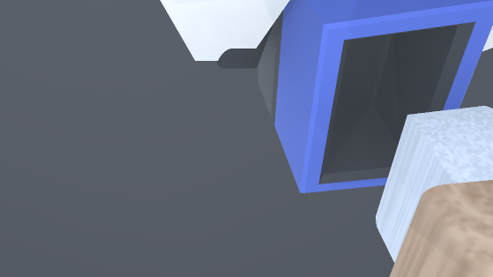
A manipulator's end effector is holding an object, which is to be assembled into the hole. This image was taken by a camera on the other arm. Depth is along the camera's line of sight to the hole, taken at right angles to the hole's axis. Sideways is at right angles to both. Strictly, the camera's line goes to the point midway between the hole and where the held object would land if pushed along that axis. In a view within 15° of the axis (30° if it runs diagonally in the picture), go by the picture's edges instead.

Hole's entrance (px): (385, 114)
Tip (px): (424, 167)
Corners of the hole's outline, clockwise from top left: (352, 45), (463, 30), (412, 170), (326, 179)
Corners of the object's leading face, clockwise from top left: (407, 114), (484, 105), (437, 211), (375, 217)
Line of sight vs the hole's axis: 53 degrees
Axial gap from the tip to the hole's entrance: 4.1 mm
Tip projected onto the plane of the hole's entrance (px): (406, 139)
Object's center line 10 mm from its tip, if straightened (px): (476, 251)
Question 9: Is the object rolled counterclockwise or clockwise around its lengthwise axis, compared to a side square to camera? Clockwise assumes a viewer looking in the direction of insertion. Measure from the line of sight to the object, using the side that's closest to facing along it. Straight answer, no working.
Clockwise
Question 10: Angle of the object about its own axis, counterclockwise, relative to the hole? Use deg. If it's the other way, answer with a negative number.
0
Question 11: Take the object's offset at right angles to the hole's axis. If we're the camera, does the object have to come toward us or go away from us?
toward us
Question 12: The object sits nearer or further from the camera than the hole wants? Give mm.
Further, 5.7 mm.
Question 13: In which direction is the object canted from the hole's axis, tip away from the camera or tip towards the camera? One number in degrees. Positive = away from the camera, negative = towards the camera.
0
